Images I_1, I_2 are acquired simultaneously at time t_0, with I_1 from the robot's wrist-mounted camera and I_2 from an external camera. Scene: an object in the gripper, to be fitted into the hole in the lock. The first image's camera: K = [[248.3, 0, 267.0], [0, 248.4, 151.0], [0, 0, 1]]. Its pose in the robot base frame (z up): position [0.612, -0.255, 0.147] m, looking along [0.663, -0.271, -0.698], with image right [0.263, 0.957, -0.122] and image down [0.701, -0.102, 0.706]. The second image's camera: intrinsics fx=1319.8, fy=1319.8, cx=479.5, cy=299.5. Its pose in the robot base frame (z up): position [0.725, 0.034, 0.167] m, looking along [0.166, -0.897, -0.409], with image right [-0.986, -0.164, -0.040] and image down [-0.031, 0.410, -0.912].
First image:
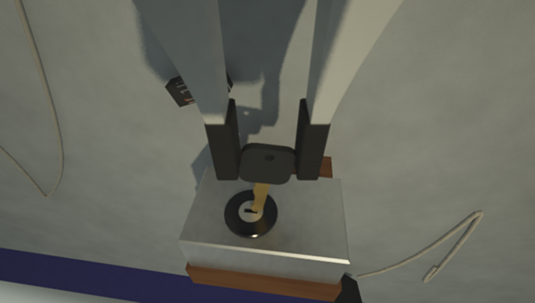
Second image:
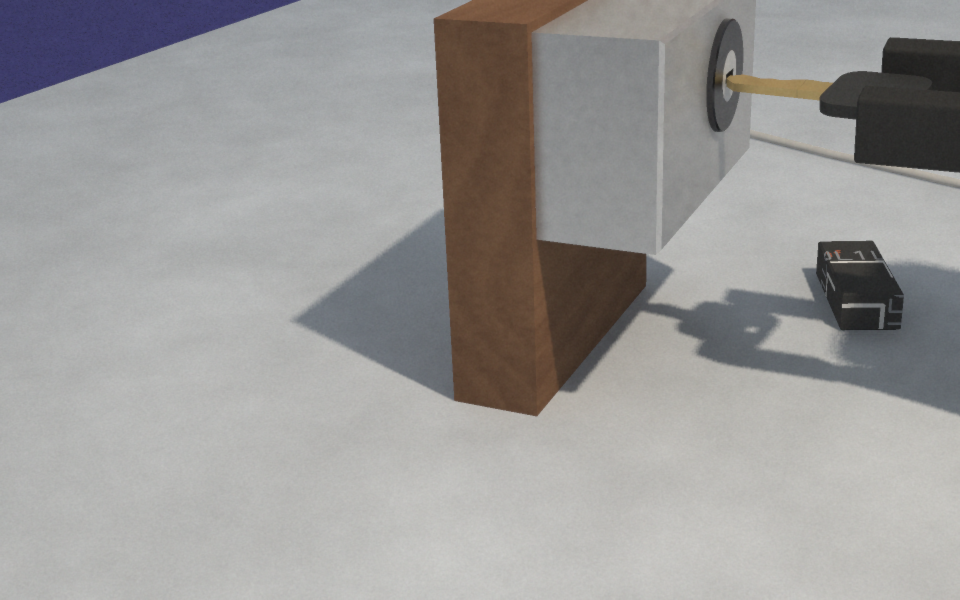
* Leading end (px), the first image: x=255, y=209
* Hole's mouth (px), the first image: x=250, y=211
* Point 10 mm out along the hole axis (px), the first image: x=250, y=200
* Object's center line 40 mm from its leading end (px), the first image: x=267, y=162
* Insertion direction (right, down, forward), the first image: [0.00, 0.70, 0.71]
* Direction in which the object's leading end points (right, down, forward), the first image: [-0.16, 0.67, 0.73]
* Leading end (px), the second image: x=728, y=81
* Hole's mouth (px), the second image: x=729, y=75
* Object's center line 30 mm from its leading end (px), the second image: x=842, y=92
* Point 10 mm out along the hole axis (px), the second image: x=768, y=78
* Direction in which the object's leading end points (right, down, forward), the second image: [-0.82, -0.18, 0.54]
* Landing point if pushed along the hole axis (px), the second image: x=726, y=81
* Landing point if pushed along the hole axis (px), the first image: x=255, y=210

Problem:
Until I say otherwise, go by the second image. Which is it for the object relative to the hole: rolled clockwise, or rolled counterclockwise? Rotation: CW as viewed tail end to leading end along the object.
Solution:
Counterclockwise

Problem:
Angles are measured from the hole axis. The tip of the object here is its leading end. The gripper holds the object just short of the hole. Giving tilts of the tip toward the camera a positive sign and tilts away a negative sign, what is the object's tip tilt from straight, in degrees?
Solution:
-9.5°

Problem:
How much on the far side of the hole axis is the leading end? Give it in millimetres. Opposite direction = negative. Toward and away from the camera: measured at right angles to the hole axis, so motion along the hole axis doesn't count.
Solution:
-2.0

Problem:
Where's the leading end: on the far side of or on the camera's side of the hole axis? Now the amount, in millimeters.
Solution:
Camera's side, 2.0 mm

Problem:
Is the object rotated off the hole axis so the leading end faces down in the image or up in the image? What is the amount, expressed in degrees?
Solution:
Up, 1.4°

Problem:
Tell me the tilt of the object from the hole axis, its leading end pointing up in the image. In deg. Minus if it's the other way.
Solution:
1.4

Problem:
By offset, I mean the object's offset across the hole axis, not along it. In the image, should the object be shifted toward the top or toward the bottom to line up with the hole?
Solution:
Toward the top

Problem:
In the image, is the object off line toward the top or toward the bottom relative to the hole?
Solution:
Toward the bottom

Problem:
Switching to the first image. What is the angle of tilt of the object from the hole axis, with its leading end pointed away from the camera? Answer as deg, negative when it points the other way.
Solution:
3.3

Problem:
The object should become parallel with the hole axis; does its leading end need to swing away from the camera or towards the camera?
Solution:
Towards
